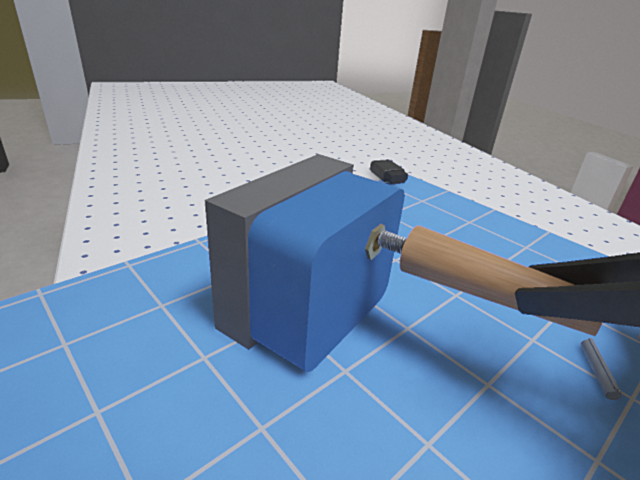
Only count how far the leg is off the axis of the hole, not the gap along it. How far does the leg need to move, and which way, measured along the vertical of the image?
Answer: 3 mm toward the bottom
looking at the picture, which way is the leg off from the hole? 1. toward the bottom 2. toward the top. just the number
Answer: 2
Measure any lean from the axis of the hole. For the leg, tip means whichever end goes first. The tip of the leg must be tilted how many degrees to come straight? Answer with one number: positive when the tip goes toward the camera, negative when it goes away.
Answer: +2°
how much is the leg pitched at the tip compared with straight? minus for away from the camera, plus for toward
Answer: -2°
